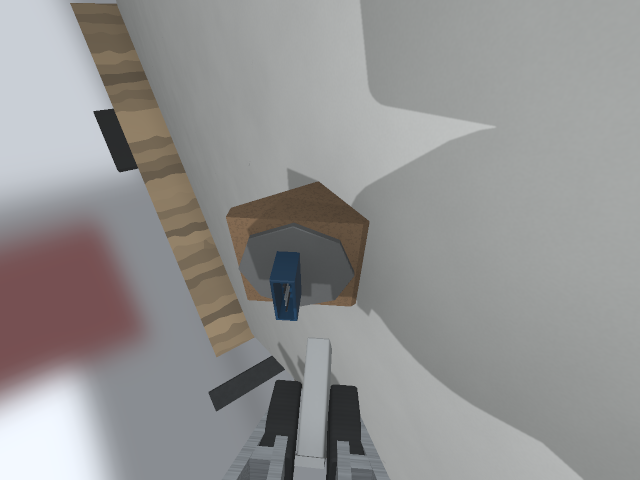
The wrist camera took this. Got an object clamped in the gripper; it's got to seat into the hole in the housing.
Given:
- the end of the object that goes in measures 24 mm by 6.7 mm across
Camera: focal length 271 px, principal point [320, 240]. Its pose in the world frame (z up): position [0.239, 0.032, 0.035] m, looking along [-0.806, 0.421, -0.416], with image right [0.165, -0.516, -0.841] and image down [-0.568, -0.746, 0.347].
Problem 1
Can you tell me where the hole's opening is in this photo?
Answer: [284, 302]

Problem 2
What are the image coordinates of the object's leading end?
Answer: [321, 343]

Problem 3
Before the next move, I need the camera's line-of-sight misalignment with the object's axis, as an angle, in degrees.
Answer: 83

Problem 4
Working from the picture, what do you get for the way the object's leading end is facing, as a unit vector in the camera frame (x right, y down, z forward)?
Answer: [0.07, -0.88, 0.46]

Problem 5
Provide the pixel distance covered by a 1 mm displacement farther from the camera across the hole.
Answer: 1.4

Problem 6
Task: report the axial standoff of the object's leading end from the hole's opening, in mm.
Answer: 20.4

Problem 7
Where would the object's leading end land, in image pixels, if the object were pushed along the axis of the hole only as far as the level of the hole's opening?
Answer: [324, 293]

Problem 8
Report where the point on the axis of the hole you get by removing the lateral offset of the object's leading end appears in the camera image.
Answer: [274, 350]

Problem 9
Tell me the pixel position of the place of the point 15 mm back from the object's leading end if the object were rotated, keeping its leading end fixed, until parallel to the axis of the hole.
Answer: [317, 391]

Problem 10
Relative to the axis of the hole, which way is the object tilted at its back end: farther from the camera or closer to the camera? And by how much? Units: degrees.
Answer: 21 degrees farther

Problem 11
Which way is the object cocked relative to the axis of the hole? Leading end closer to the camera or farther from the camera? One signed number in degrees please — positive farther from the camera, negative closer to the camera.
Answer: -21

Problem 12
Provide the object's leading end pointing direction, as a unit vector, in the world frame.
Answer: [0.14, 0.82, -0.56]

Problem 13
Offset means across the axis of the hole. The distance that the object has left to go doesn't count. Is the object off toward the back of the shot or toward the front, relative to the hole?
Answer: Toward the front

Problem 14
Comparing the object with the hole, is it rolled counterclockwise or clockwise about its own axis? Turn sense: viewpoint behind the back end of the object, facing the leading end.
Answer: Counterclockwise

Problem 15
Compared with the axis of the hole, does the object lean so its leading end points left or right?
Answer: Left

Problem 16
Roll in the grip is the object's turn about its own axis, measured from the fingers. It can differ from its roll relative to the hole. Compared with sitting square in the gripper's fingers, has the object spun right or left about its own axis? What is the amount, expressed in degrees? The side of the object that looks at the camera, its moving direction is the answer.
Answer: 4 degrees left
